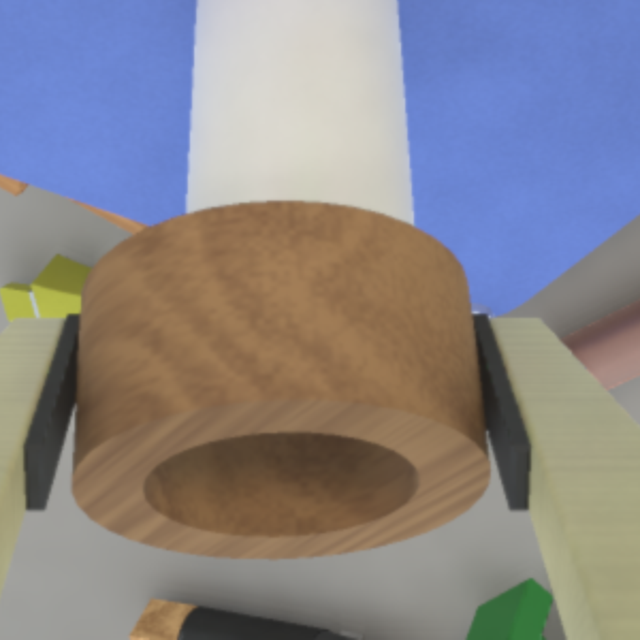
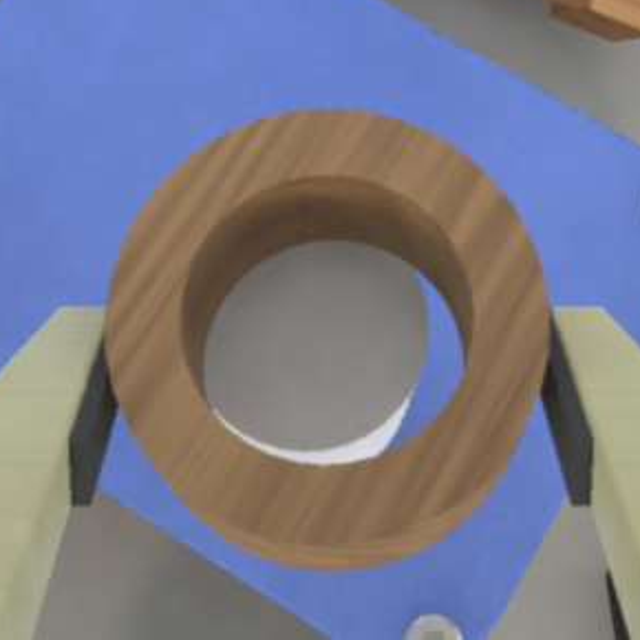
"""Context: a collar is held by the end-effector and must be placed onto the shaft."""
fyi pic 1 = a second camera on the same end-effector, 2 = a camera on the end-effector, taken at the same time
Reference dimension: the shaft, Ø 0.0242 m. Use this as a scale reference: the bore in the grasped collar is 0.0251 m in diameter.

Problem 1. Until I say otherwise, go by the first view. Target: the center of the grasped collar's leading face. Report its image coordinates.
(275, 300)
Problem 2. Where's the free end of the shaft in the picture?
(300, 307)
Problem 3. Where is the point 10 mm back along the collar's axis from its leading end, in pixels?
(278, 395)
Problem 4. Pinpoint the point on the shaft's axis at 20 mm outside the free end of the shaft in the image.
(303, 490)
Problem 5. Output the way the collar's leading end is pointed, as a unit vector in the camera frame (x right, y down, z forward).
[-0.03, -0.80, 0.60]
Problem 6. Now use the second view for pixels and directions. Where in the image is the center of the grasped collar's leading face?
(333, 365)
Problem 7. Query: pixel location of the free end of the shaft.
(306, 325)
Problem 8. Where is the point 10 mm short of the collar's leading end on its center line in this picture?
(329, 339)
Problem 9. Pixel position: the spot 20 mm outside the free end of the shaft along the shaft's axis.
(303, 288)
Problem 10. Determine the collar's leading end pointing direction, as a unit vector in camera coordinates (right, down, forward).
[0.03, 0.42, 0.91]
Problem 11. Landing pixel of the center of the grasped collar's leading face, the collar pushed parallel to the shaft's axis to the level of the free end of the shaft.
(333, 368)
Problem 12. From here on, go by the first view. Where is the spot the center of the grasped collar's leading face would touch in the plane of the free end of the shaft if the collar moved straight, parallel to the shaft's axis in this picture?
(275, 284)
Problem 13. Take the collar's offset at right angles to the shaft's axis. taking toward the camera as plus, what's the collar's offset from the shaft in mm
+4.1 mm
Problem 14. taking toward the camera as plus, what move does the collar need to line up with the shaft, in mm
-4.1 mm
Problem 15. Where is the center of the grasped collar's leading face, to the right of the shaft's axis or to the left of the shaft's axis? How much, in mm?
2.6 mm left
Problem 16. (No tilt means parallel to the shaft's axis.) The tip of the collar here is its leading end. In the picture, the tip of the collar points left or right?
left
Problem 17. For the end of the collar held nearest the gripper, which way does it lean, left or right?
right
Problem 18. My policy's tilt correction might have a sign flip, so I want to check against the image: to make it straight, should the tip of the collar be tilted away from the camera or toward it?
The tip should be tilted away from the camera.
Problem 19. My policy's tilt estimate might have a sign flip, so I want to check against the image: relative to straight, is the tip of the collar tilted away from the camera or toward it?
The tip is tilted toward the camera.
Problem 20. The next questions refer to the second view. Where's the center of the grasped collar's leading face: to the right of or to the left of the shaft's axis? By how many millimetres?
2.6 mm right
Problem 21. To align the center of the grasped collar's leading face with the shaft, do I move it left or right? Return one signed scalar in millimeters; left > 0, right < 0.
2.6
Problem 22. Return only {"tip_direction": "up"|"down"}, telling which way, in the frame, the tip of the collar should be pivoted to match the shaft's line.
{"tip_direction": "up"}
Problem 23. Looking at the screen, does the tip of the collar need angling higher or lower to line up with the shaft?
Higher
